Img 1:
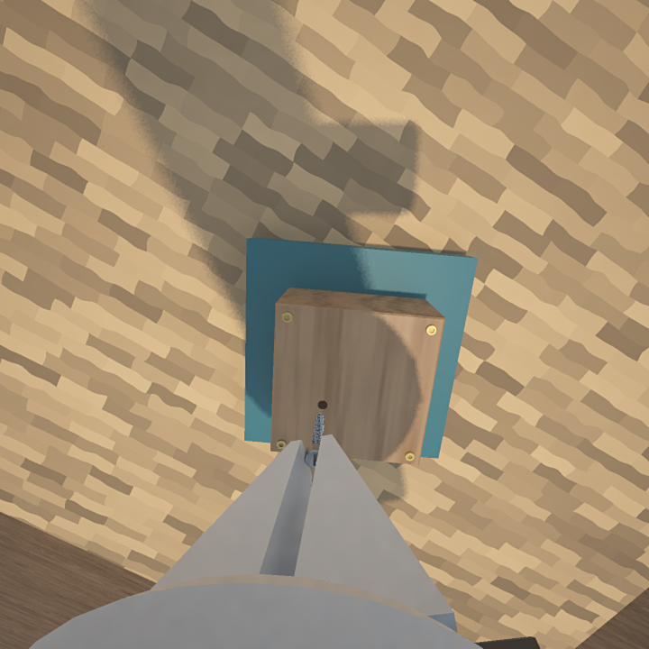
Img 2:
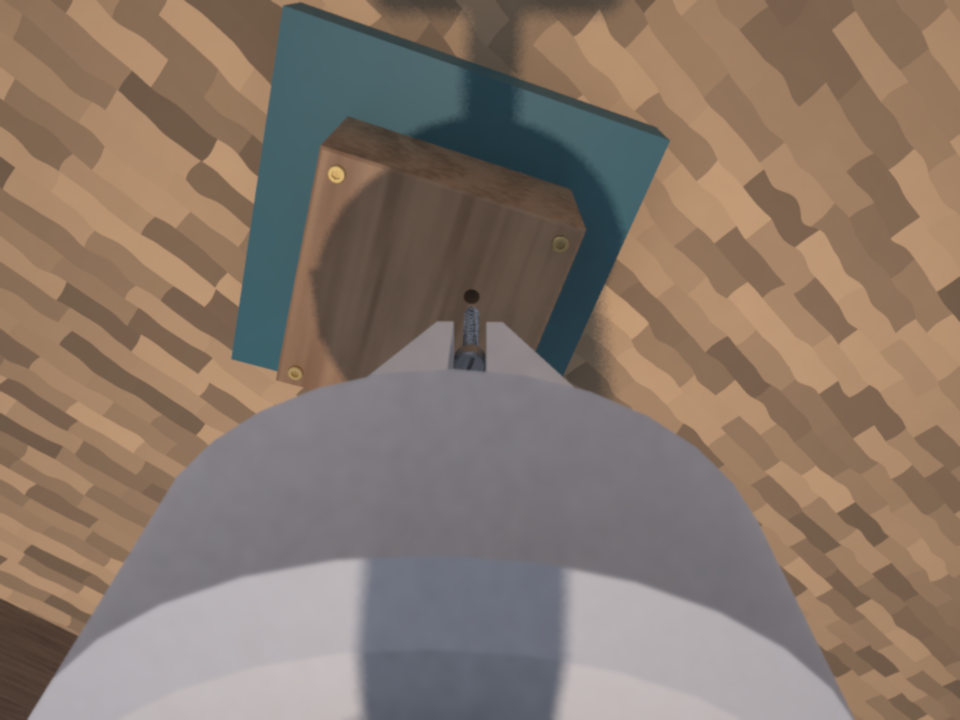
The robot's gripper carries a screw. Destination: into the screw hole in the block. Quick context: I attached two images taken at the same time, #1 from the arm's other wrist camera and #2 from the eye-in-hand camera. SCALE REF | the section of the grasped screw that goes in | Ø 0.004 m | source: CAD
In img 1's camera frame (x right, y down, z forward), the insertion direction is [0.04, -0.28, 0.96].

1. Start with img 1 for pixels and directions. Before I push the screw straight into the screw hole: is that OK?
Yes. It's lined up and straight, so guide it straight in.
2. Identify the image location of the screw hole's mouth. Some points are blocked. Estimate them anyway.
(322, 404)
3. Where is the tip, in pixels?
(320, 416)
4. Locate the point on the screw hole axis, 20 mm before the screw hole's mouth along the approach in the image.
(319, 430)
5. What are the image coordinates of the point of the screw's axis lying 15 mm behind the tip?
(317, 437)
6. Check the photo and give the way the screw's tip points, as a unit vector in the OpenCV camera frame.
[0.03, -0.28, 0.96]
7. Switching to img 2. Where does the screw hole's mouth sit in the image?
(471, 296)
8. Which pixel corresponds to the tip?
(472, 313)
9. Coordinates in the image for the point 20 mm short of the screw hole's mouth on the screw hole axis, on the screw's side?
(470, 330)
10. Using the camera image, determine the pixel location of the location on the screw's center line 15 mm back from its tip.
(470, 339)
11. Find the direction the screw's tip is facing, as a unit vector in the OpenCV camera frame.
[0.01, -0.51, 0.86]
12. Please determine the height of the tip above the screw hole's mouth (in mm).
10.1
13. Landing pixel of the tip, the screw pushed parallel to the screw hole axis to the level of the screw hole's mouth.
(472, 297)
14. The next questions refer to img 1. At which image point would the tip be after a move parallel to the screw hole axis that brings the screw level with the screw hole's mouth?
(321, 404)
